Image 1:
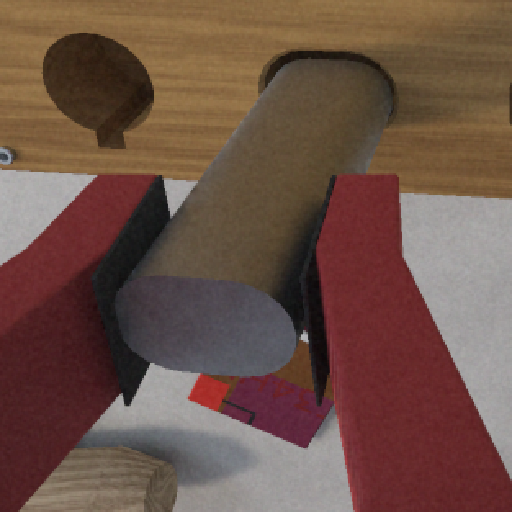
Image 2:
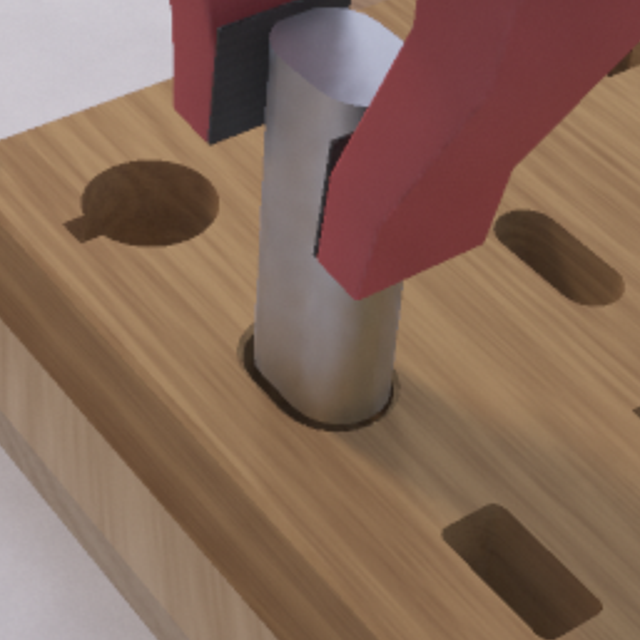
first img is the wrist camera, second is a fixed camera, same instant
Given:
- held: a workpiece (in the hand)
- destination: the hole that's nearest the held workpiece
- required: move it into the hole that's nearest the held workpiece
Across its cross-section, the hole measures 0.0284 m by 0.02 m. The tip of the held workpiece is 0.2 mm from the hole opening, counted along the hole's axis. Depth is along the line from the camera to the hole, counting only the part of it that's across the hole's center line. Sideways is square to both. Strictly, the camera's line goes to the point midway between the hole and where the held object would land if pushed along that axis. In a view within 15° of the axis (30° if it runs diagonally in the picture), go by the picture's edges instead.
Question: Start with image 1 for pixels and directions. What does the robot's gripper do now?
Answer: It's lined up and straight, so slide it straight in.
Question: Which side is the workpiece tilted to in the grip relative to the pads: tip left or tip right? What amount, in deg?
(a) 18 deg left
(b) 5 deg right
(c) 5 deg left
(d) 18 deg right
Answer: b
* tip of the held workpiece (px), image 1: (332, 96)
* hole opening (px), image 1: (328, 95)
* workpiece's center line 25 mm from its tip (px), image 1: (293, 165)
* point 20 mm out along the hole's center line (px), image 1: (298, 149)
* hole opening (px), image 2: (318, 368)
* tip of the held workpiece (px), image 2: (321, 371)
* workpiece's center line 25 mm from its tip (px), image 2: (331, 255)
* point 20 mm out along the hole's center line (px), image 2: (325, 277)
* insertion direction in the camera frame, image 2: [-0.05, 0.72, 0.69]
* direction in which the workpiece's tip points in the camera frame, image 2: [-0.05, 0.72, 0.69]
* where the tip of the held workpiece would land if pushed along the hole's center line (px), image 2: (321, 371)
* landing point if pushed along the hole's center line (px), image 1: (332, 95)
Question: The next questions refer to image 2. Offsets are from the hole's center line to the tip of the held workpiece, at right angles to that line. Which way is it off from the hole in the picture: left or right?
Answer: Right
